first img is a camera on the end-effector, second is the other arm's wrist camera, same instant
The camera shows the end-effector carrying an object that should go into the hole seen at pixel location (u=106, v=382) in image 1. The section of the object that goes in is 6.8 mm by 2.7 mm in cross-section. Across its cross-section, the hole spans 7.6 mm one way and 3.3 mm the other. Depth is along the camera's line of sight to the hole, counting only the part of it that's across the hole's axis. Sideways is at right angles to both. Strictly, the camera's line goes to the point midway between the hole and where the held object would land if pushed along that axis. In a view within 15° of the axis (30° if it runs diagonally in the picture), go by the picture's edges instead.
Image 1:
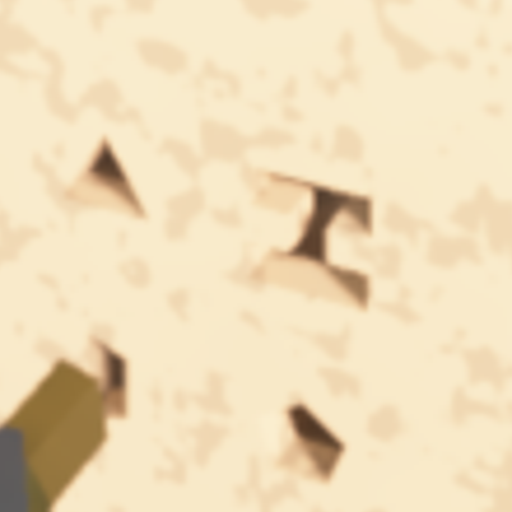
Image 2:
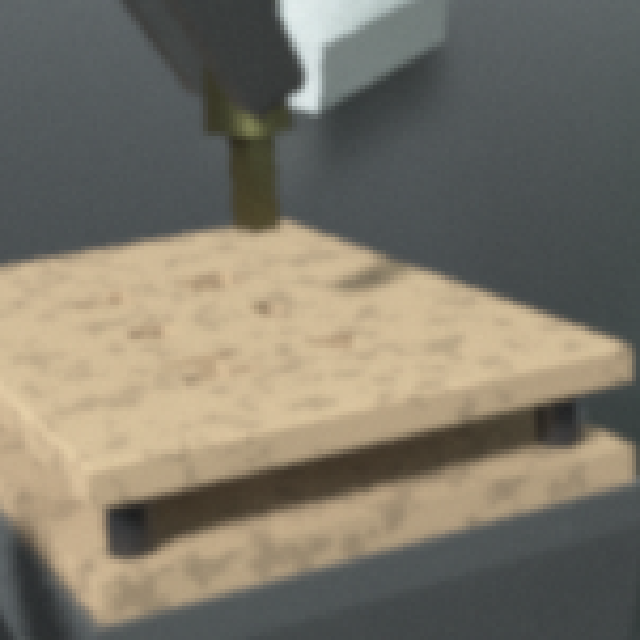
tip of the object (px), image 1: (87, 403)
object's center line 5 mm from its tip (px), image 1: (47, 450)
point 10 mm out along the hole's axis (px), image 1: (39, 462)
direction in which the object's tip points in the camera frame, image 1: [0.50, -0.38, 0.78]
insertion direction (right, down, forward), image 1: [0.46, -0.33, 0.82]
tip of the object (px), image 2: (254, 229)
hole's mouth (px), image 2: (268, 309)
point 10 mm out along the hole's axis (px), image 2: (263, 228)
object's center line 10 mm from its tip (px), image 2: (248, 141)
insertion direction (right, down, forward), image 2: [0.08, 0.98, 0.18]
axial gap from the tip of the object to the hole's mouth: 12.0 mm
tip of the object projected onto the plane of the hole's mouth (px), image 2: (261, 331)
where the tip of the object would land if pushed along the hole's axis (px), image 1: (167, 307)
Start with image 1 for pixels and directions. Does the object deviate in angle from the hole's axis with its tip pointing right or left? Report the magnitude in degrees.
0°
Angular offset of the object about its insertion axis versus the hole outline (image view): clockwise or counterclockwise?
counterclockwise
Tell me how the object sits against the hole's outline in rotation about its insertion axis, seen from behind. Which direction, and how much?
Counterclockwise, 7 degrees
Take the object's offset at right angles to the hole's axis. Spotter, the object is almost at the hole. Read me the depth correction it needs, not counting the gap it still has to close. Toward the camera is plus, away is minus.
-9.3 mm
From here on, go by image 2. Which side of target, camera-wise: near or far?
Near.
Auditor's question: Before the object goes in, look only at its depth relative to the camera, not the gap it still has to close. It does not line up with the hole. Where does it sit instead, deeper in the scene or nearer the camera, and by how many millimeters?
Nearer the camera, 9.2 mm
